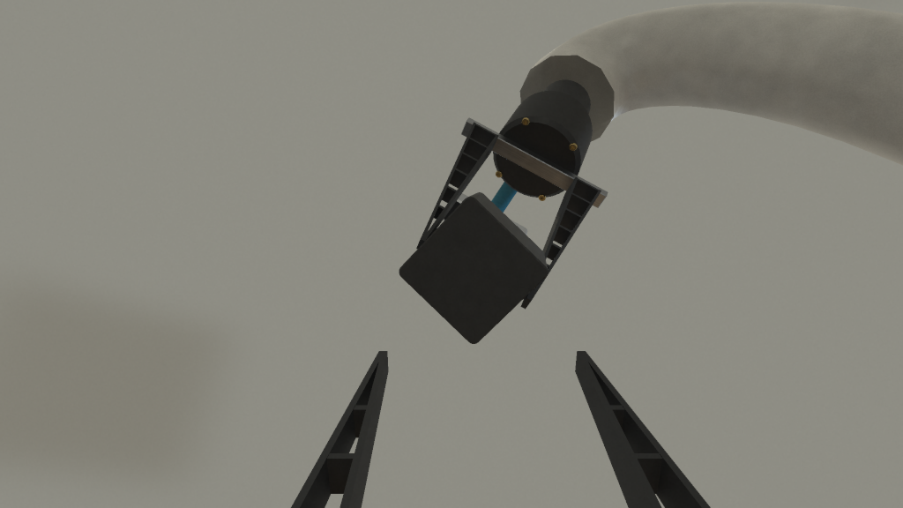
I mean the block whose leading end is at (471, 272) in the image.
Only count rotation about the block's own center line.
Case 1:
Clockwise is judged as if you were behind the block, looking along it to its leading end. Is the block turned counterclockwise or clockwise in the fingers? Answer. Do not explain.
counterclockwise
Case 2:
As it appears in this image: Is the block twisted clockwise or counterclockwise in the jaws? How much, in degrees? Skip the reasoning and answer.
15° clockwise
